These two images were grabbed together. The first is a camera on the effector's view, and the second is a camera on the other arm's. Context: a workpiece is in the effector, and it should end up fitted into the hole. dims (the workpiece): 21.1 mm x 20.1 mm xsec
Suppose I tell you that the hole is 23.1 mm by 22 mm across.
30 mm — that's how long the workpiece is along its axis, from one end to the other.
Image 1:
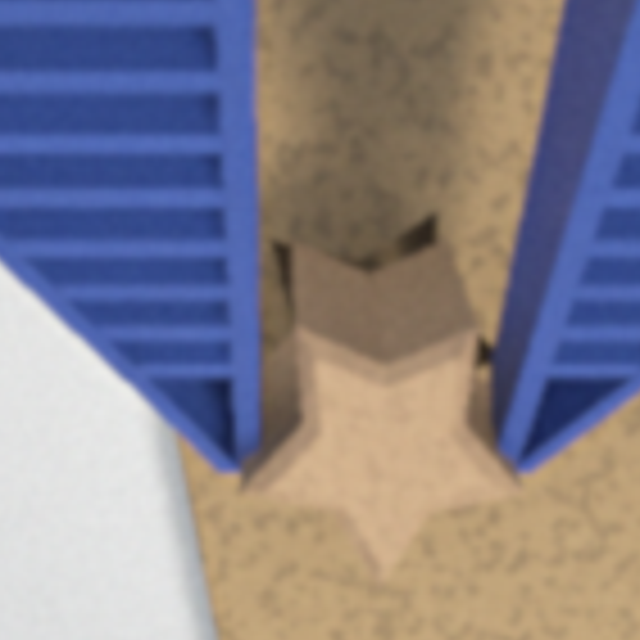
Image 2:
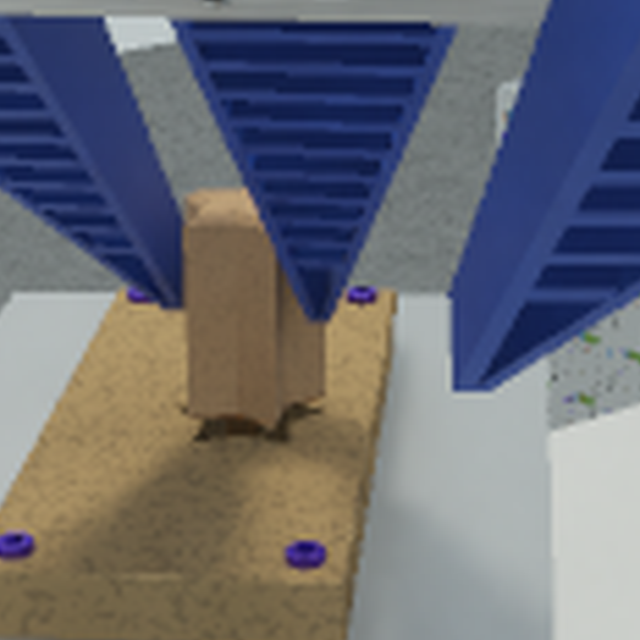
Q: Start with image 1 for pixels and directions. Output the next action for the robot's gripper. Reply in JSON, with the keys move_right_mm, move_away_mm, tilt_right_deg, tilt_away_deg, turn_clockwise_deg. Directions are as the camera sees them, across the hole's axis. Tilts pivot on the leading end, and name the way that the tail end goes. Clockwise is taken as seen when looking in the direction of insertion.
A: {"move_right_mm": 0.4, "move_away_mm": 0.3, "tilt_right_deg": 1, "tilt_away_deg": 1, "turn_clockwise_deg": -10}
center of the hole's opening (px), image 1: (370, 338)
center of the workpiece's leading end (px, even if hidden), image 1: (367, 342)
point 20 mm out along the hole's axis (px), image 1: (384, 408)
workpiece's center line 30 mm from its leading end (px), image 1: (383, 452)
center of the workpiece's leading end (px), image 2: (249, 405)
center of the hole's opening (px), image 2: (247, 417)
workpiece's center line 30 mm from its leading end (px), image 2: (247, 201)
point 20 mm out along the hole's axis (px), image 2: (245, 285)
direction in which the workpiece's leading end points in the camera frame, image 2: [0.06, 0.84, 0.54]
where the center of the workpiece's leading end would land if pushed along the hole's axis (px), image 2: (250, 418)
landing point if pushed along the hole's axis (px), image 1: (365, 336)
